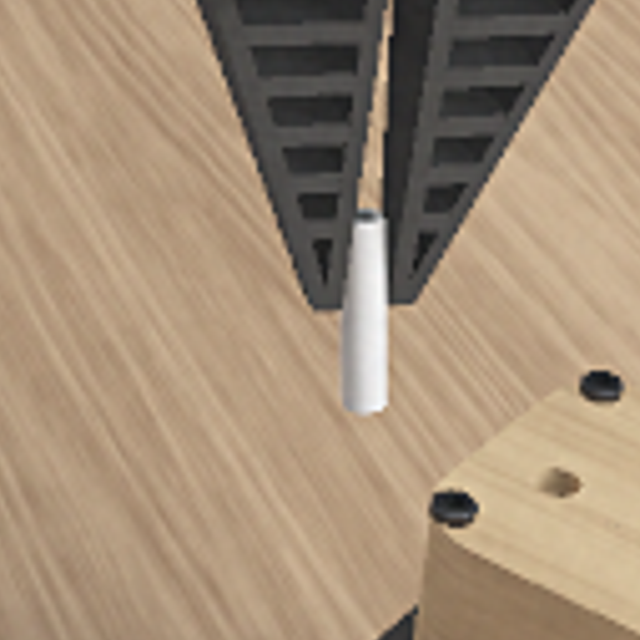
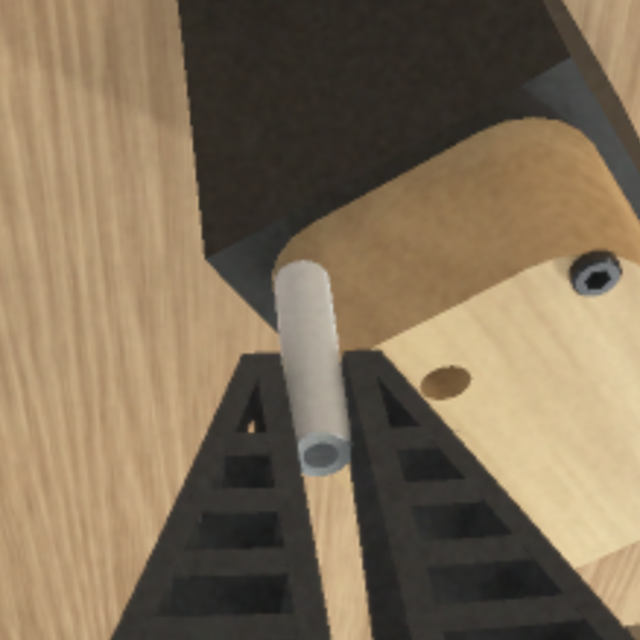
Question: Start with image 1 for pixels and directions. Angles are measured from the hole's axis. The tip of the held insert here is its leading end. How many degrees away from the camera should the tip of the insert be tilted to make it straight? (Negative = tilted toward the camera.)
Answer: 6°
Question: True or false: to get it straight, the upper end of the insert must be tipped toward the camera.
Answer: True
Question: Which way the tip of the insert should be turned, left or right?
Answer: It should be turned to the left.
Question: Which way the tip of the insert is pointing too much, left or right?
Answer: It points too much to the right.
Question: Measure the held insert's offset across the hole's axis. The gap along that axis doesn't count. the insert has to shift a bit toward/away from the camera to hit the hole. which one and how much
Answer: toward, 10.1 mm
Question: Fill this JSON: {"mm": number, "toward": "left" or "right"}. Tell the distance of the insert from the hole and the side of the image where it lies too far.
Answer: {"mm": 28.1, "toward": "left"}
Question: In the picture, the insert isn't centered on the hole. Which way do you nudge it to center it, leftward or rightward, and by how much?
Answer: Rightward, 28.1 mm
